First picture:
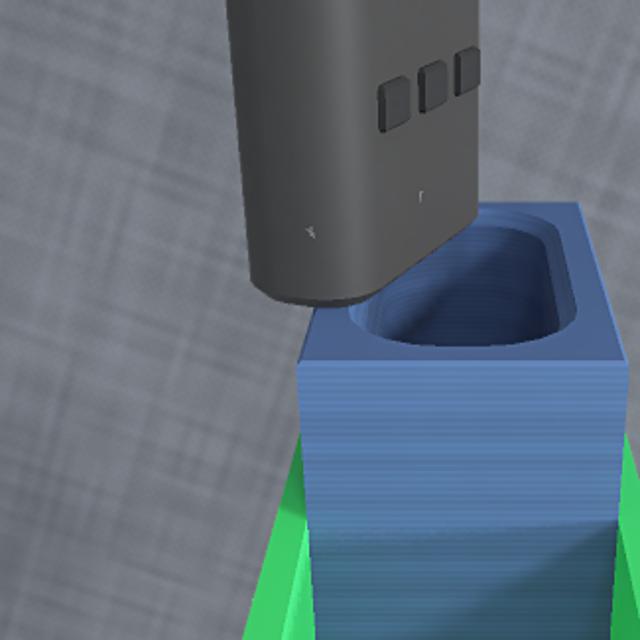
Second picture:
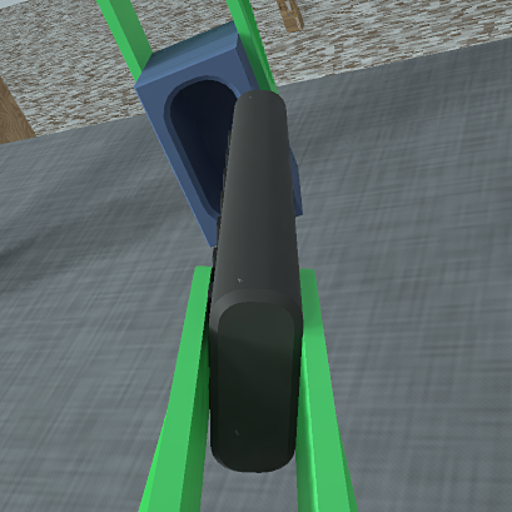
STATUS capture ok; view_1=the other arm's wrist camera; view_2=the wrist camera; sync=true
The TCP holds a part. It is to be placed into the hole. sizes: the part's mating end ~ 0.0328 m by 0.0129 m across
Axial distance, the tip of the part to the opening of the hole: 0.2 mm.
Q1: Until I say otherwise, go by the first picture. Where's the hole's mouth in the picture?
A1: [462, 267]
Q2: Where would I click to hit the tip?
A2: [373, 255]
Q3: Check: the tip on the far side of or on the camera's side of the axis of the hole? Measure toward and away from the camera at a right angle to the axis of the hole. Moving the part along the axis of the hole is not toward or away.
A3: Far side
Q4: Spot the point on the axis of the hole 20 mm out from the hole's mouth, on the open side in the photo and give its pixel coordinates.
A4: [462, 55]
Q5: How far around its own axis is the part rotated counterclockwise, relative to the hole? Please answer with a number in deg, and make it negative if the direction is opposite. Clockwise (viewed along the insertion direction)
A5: -22.7
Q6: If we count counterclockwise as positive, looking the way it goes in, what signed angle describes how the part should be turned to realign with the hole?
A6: 22.7°
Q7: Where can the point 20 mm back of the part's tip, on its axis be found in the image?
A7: [365, 47]
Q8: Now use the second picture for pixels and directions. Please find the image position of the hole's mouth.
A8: [222, 154]
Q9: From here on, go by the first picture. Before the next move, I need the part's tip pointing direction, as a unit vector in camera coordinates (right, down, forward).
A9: [0.00, 0.88, 0.48]
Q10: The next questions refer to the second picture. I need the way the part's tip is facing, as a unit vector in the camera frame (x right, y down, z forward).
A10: [0.01, -0.51, 0.86]
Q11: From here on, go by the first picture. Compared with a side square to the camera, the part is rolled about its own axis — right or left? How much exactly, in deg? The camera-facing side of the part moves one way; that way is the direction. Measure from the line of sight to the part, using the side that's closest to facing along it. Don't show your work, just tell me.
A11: Left, 27.1°
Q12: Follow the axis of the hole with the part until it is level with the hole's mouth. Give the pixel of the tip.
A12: [373, 257]
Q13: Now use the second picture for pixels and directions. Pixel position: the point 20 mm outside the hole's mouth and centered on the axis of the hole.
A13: [217, 183]
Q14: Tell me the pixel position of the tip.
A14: [259, 153]
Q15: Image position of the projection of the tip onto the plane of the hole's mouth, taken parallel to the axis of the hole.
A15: [259, 152]
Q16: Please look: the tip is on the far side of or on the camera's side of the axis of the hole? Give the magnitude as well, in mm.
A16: Camera's side, 1.2 mm
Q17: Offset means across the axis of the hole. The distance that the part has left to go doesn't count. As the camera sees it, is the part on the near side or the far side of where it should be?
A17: the near side
